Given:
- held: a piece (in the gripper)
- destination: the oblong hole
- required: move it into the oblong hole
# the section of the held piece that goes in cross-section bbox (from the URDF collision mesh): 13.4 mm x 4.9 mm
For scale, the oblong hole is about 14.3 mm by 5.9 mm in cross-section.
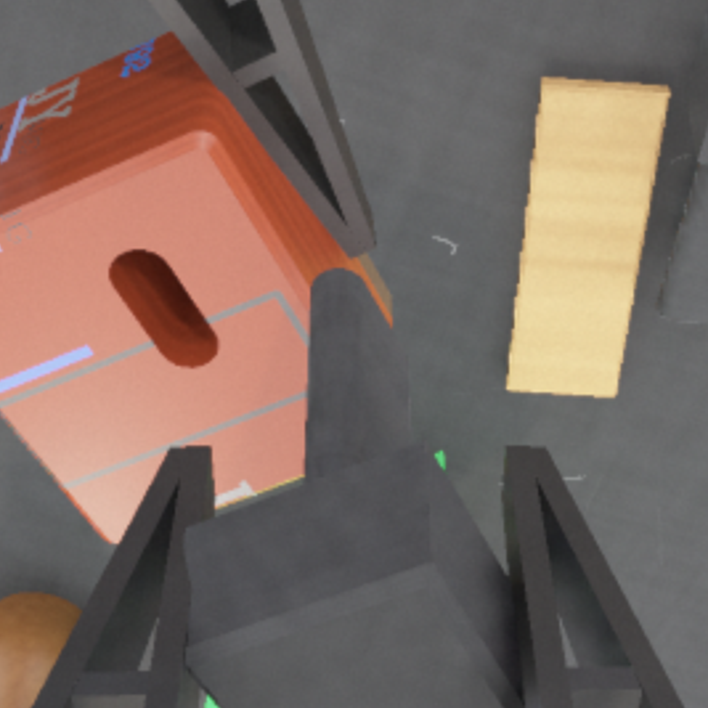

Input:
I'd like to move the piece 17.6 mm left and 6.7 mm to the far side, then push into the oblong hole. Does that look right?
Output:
Yes. It's already straight, so go ahead.
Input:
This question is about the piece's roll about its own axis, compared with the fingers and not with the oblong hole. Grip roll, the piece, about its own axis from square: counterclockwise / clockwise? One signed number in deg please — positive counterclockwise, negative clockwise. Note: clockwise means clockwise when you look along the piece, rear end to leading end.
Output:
26
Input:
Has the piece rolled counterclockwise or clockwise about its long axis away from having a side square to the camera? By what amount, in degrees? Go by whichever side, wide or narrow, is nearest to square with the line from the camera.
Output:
26° counterclockwise
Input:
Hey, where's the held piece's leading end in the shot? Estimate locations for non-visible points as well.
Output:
(360, 322)
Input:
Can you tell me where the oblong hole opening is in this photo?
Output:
(165, 310)
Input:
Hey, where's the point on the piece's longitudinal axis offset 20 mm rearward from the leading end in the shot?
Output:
(361, 470)
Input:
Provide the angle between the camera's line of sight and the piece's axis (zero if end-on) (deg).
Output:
35
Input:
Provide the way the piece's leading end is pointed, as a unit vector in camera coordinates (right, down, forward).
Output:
[-0.05, -0.67, 0.74]
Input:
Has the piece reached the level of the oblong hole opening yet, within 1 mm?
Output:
no
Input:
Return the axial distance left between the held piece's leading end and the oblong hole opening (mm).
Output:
8.4
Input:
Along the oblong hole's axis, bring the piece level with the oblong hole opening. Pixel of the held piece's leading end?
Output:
(360, 268)
